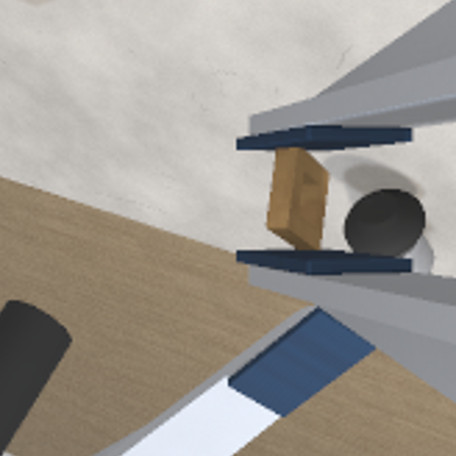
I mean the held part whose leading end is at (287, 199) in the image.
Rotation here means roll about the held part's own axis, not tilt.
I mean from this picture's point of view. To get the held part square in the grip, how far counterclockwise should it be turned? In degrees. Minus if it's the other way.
18
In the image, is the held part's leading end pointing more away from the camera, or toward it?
away
